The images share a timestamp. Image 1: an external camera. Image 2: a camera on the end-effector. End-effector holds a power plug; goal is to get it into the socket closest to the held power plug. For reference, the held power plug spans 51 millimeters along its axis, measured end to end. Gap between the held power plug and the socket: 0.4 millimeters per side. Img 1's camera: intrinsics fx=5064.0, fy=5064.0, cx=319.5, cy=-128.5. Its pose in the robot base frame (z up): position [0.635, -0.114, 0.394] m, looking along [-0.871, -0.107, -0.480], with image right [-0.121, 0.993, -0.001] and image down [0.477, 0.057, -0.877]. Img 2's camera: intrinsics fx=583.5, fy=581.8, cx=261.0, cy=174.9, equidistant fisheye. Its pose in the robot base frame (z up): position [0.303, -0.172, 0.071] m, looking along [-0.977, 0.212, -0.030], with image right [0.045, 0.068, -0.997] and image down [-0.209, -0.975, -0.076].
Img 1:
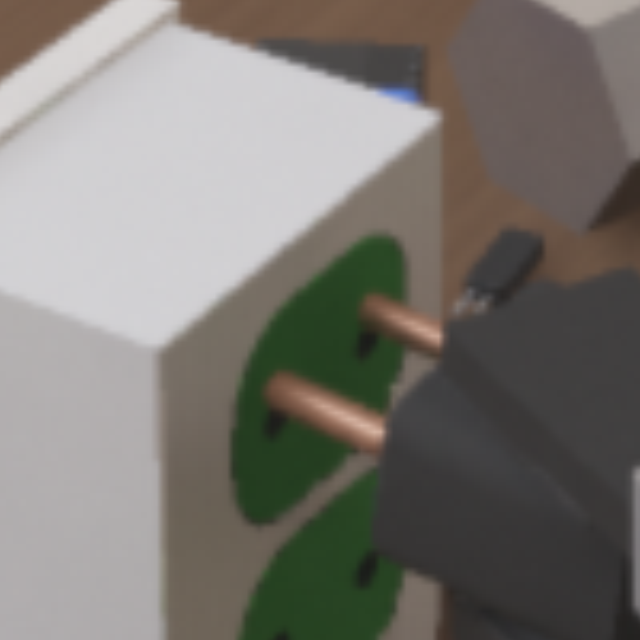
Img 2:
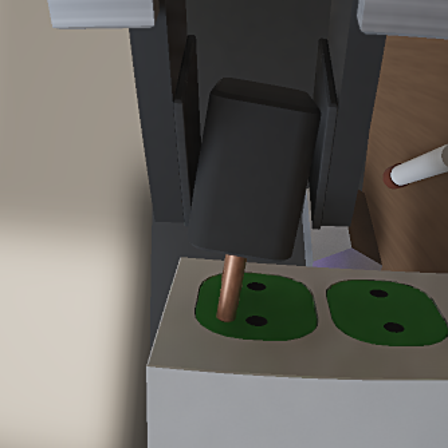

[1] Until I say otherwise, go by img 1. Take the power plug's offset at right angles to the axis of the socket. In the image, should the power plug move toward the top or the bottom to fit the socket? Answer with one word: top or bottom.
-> bottom
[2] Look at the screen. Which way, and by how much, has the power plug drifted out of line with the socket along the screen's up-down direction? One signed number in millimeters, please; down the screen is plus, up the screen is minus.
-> -3.3 mm
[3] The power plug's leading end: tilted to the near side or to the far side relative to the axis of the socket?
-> Near side
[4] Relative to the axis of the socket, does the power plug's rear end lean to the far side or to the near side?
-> Far side
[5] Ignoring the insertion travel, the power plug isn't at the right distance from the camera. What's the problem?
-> It's too close to the camera.
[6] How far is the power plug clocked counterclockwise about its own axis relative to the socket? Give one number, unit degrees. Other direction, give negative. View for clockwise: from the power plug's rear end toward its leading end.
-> 0
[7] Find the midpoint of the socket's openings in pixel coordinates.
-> [322, 378]
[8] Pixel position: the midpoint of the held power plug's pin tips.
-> [319, 346]
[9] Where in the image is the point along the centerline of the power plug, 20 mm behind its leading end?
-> [468, 417]
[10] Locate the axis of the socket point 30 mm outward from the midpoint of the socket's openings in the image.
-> [547, 462]
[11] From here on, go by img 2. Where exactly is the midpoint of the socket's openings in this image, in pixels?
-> [256, 302]
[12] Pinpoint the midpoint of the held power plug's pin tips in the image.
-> [227, 300]
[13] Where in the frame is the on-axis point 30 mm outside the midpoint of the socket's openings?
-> [266, 186]
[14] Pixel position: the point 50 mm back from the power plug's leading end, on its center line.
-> [265, 94]
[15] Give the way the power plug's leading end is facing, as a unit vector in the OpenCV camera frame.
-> [-0.18, 0.95, 0.25]
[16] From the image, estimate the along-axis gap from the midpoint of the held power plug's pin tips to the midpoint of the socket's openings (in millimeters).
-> 1.9 mm
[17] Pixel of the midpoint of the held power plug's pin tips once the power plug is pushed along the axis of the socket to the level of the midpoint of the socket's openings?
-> [227, 307]
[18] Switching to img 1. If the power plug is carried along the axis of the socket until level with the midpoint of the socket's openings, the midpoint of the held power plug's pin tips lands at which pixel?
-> [305, 341]
